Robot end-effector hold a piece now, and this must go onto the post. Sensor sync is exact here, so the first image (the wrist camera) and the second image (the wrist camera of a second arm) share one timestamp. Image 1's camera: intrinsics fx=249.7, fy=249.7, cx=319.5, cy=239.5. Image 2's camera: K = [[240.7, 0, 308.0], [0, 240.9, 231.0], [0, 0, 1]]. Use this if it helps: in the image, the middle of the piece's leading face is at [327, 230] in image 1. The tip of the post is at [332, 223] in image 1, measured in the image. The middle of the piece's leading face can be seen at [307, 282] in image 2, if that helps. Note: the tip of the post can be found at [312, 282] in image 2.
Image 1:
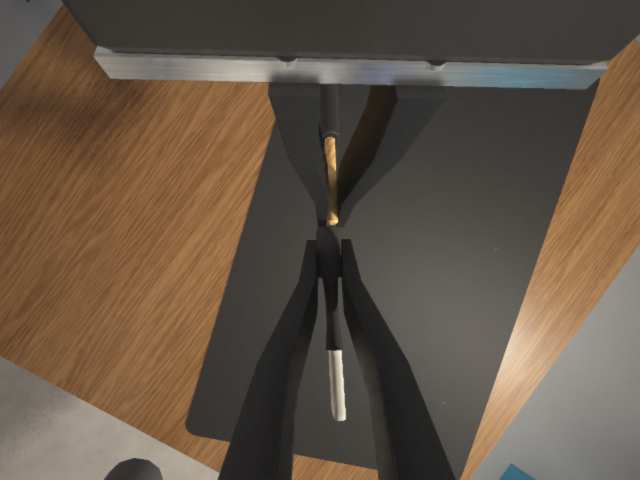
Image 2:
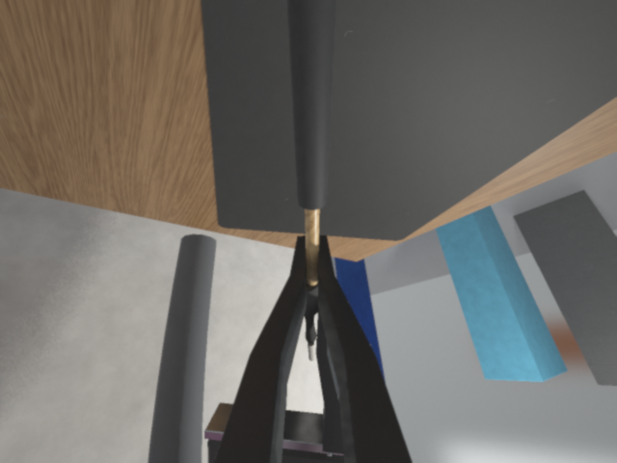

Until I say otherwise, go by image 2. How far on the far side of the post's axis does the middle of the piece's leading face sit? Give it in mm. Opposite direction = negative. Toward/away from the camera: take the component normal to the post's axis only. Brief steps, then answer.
Image 2: leading end at [307, 282], post at [312, 282]
Image 1: leading end at [327, 230], post at [332, 223]
Let g be the gap along the axis, d the offset away from image 2's camera, and s the offset to the right in image 2
s ≈ -2.6 mm
In image 2 it looks 0.1 mm out along the axis: 0.57 g - 0.82 d - 0.01 s = 0.1
In image 1 it looks 3.3 mm out along the axis: 0.94 g + 0.33 d + 0.04 s = 3.3
Solving: g = 2.9 mm, d = 2.0 mm
=> +2.0
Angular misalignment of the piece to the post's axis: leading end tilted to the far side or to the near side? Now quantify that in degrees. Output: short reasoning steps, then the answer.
Leading end at [307, 282]
50 mm back along its center line: [310, 329]
If it were straight, that would be at [308, 324]
The difference has a component of 5.1 px to the near side
At about 1.44 px/mm, that's 5.1 / 1.44 = 3.5 mm
Its rear end leans asin(3.5 / 50) = 4° that way, so its leading end points to the far side
=> 4° to the far side
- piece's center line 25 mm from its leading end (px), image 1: [330, 277]
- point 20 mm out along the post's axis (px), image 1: [333, 261]
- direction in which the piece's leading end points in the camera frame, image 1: [-0.05, -0.94, 0.33]
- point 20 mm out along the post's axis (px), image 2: [312, 301]
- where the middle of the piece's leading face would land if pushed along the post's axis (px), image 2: [307, 278]
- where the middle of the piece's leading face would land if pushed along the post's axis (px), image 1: [327, 224]
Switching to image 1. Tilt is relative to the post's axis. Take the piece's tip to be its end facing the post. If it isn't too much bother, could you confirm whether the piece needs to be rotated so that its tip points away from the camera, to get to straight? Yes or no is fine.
No
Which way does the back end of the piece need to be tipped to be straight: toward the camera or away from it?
The back end needs to be tipped away from the camera.
